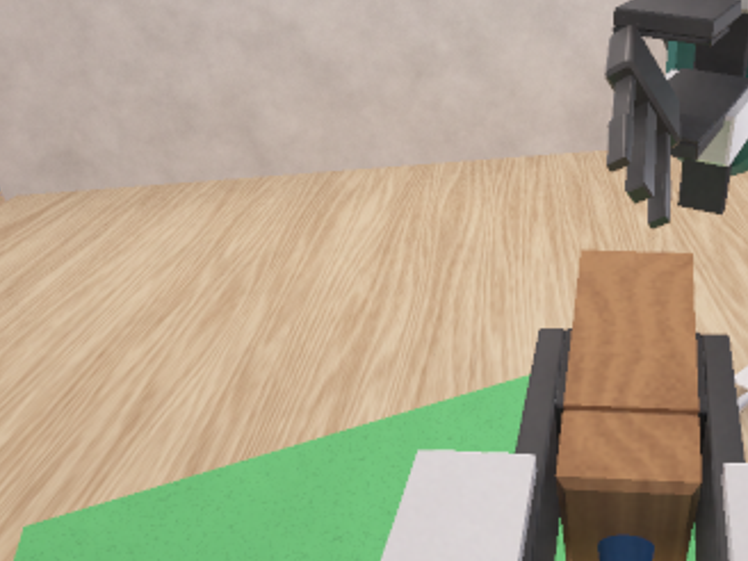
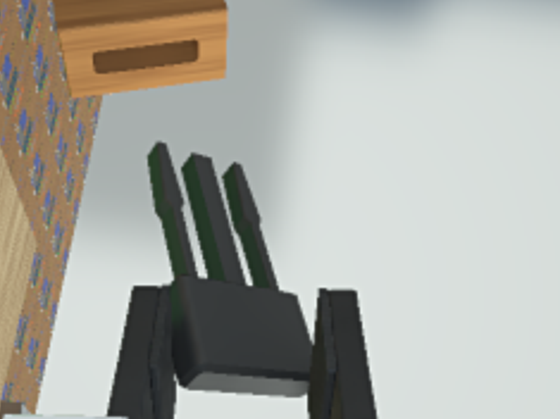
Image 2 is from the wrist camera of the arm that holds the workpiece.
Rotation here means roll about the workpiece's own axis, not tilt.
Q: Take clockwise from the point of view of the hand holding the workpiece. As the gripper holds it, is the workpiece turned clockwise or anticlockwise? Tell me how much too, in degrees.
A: 33.1° clockwise

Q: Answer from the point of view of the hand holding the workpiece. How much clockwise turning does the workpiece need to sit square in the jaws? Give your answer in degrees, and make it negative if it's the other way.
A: -33.1

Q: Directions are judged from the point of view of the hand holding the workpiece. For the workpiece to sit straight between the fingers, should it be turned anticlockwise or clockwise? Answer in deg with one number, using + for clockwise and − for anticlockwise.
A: -33.1
